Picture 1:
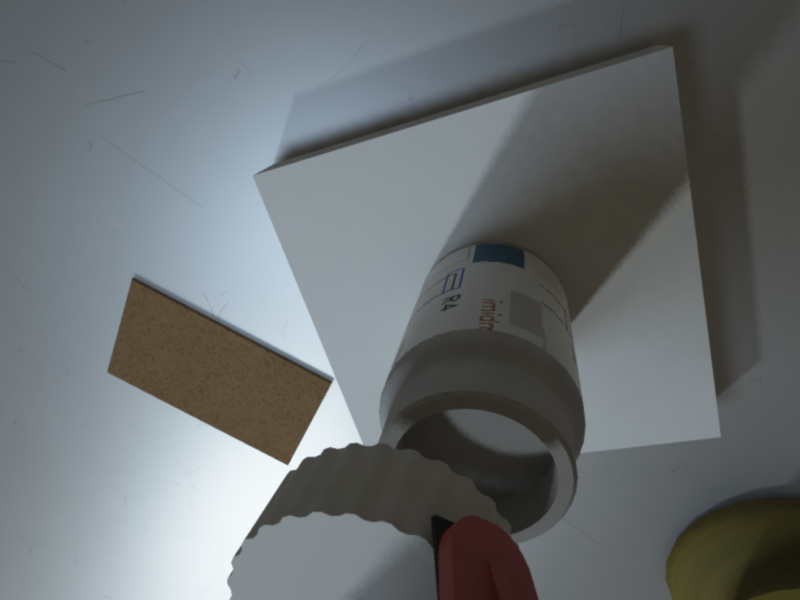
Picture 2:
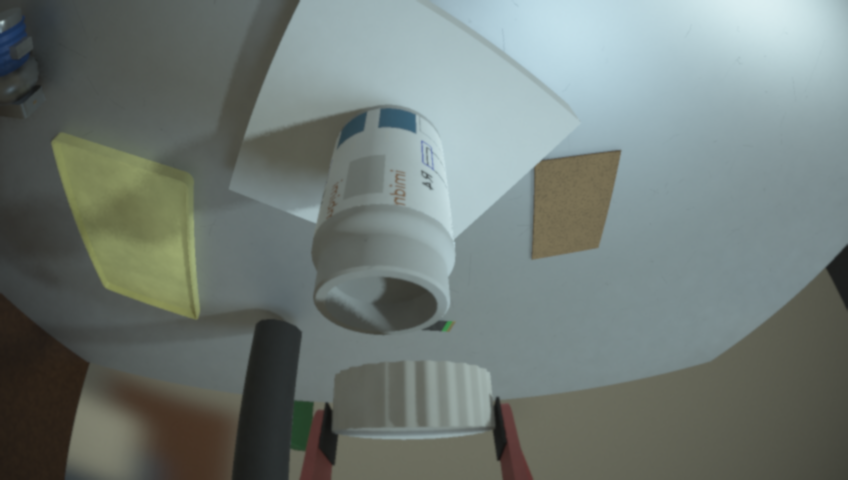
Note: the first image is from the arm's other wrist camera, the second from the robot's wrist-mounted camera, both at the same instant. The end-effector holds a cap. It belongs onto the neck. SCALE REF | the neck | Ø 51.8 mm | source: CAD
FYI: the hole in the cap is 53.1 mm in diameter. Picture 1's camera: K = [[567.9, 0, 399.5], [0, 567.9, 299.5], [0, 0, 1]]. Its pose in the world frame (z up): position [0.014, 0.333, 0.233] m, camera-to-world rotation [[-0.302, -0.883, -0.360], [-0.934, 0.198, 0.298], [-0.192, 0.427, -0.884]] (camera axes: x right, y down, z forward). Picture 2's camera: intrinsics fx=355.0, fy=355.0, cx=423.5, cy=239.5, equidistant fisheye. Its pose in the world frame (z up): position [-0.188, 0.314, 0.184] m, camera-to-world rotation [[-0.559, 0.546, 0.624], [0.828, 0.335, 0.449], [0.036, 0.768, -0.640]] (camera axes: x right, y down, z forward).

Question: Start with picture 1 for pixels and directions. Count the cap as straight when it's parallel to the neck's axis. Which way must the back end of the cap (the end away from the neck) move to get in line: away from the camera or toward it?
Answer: Away from the camera
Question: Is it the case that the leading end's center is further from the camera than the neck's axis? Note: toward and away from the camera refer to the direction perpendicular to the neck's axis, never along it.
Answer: Yes
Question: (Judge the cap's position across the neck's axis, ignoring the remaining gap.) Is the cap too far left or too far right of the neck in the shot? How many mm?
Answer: Left, 16.1 mm
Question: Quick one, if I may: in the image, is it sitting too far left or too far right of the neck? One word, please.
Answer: left
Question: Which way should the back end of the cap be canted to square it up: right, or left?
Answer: It should be canted right.
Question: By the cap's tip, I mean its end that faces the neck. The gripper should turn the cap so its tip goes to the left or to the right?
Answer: So the tip goes to the left.
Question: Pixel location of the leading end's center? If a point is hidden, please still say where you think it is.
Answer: (390, 549)
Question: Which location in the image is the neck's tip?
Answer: (472, 477)
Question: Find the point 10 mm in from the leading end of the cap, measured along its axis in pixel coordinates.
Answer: (377, 587)
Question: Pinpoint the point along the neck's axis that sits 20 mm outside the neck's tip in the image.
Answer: (465, 539)
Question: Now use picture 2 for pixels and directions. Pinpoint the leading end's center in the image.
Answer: (412, 381)
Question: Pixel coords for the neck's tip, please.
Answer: (381, 307)
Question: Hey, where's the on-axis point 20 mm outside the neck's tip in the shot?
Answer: (379, 357)
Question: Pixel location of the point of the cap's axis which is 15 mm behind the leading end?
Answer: (413, 420)
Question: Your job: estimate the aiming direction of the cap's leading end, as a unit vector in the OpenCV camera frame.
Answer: [-0.03, -0.81, 0.58]
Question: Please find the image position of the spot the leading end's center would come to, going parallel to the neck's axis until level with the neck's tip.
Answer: (411, 321)
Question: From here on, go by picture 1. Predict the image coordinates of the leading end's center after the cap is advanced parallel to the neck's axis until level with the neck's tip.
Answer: (410, 471)
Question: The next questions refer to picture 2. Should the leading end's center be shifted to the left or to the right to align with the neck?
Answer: Left
